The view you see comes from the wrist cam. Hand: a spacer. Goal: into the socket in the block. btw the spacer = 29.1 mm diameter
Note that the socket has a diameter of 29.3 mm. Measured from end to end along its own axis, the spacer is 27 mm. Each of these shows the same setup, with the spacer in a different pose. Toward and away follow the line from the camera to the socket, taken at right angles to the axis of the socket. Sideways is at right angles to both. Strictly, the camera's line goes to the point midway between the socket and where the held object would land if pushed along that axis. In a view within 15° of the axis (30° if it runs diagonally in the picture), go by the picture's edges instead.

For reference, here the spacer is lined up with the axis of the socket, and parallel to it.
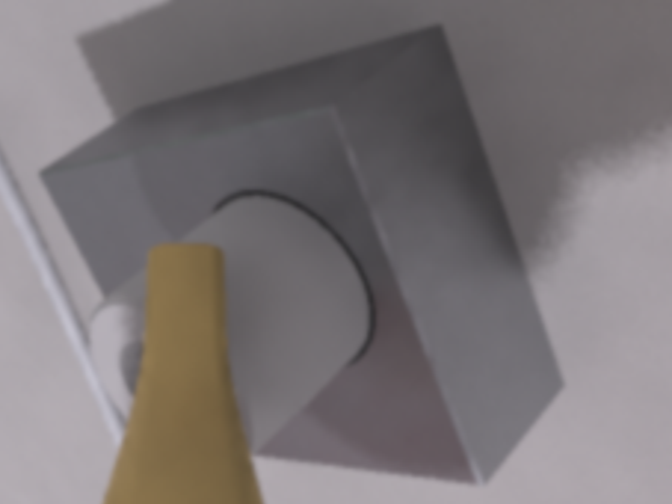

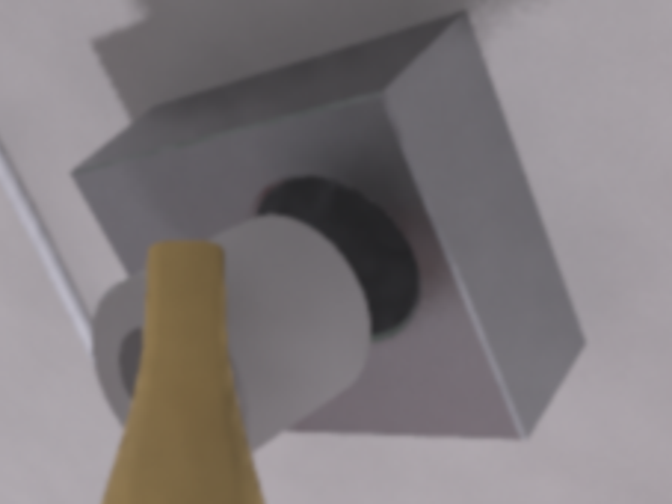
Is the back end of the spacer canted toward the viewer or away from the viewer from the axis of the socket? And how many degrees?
6° toward
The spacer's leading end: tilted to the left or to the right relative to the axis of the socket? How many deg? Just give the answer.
13° right
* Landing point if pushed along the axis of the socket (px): [330, 263]

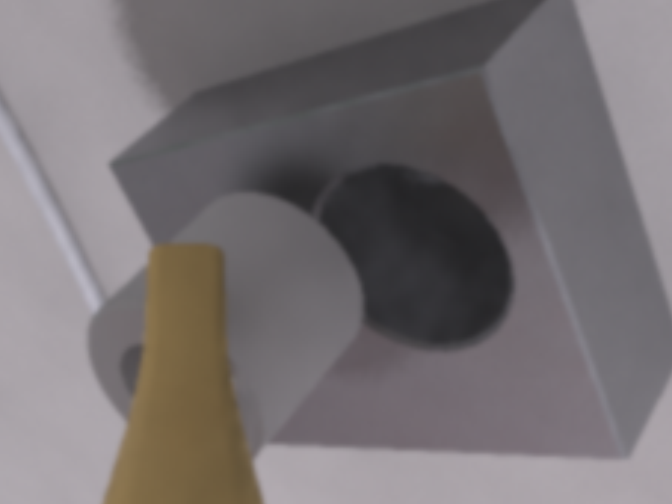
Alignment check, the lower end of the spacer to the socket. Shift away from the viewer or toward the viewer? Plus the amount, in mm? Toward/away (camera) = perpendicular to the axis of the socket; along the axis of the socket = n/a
14.2 mm toward
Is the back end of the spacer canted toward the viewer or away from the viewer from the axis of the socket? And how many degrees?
0°
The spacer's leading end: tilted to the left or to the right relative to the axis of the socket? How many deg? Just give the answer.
0°
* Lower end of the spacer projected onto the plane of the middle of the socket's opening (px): [295, 257]

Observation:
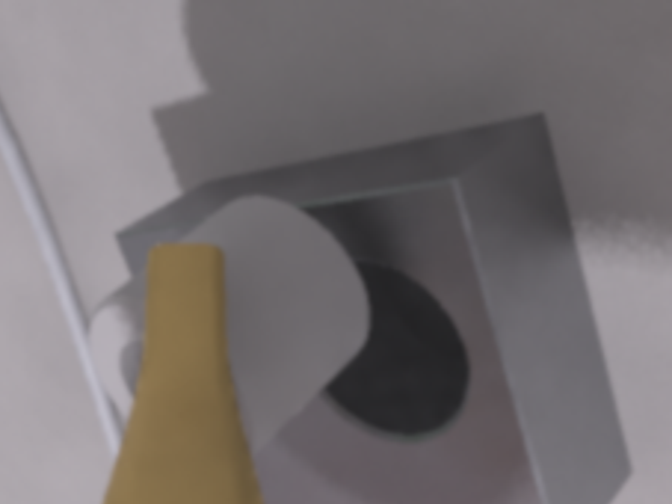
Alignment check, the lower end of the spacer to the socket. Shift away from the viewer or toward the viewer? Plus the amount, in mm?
0.8 mm toward
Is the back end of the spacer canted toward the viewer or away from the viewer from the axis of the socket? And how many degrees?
6° away
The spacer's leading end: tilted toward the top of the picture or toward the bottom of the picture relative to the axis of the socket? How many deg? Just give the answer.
4° up
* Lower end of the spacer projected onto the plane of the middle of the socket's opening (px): [304, 270]

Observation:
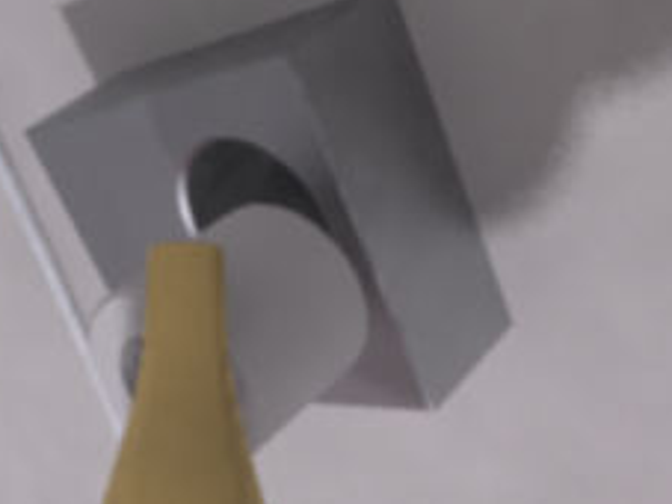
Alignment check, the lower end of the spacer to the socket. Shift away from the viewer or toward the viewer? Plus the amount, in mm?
7.4 mm away
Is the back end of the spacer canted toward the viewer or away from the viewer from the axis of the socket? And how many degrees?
5° toward
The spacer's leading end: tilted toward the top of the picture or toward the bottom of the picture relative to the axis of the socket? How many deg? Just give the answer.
3° down
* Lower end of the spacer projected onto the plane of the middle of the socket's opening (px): [321, 261]

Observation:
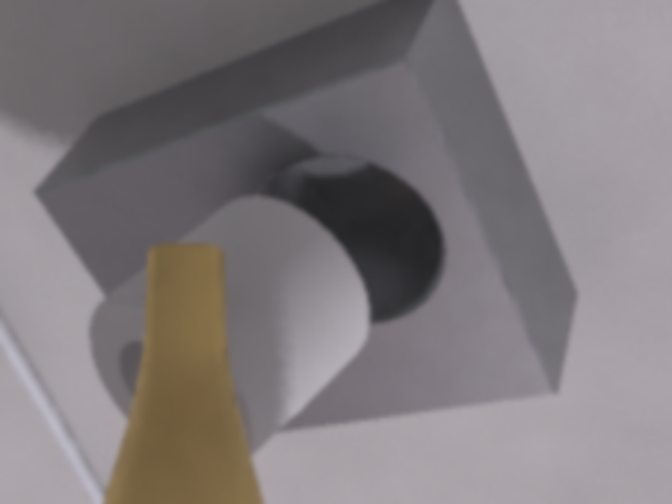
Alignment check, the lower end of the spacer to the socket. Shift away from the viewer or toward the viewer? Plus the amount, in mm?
2.9 mm toward
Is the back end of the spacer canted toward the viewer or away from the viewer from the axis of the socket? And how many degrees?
7° away
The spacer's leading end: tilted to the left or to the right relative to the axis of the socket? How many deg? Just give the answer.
17° right
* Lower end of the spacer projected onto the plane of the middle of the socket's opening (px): [306, 243]

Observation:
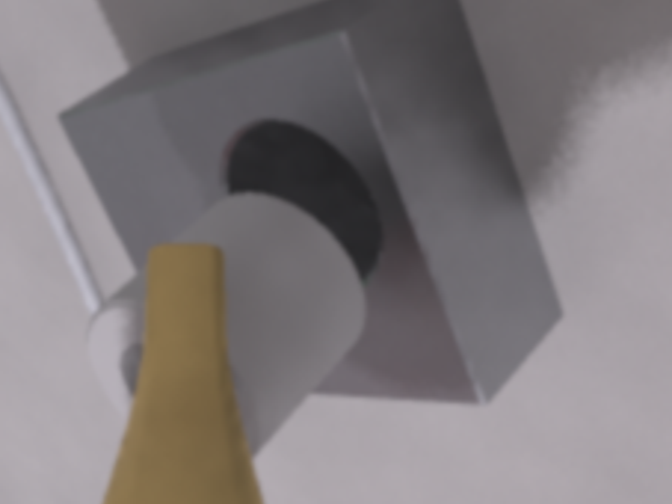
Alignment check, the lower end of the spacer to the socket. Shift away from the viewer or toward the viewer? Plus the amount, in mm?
0.8 mm away
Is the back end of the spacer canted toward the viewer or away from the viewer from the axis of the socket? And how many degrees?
2° toward
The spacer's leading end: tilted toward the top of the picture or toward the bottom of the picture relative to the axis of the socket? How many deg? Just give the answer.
3° up
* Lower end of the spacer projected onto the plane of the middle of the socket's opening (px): [324, 240]

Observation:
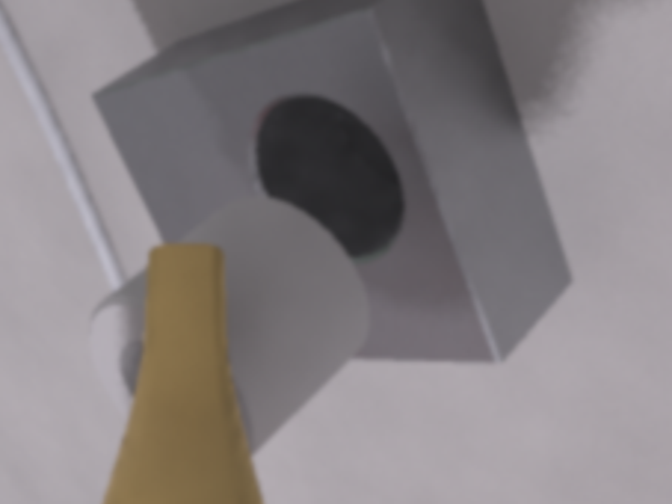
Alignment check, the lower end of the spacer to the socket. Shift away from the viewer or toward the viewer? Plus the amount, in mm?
5.8 mm away
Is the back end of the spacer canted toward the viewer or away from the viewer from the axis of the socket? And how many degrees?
0°
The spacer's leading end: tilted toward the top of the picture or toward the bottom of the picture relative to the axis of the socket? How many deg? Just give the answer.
0°
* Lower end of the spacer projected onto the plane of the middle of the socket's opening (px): [375, 206]
